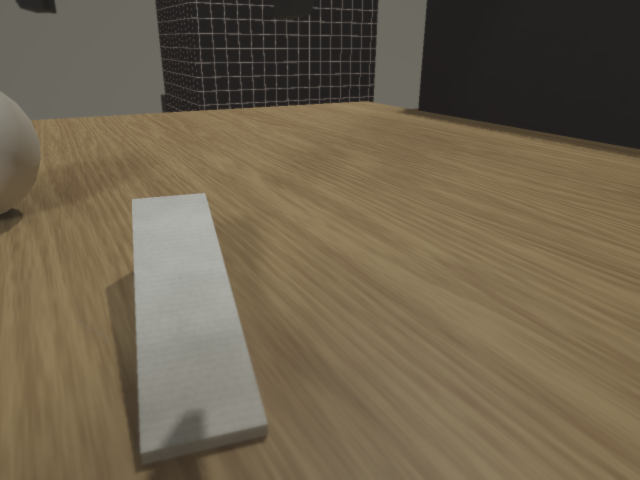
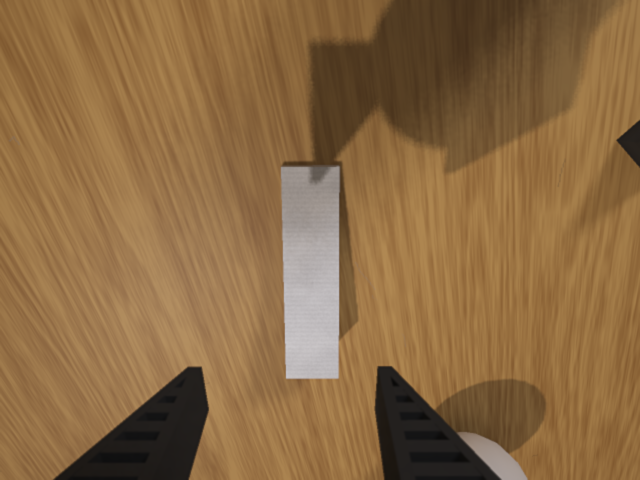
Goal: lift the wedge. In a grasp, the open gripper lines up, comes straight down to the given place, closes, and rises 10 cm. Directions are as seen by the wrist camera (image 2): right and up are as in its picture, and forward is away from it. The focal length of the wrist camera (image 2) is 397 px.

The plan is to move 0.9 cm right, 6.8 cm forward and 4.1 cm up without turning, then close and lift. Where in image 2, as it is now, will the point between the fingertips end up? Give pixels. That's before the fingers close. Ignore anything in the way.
[320, 248]

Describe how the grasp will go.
It's held firmly, and lifts cleanly.
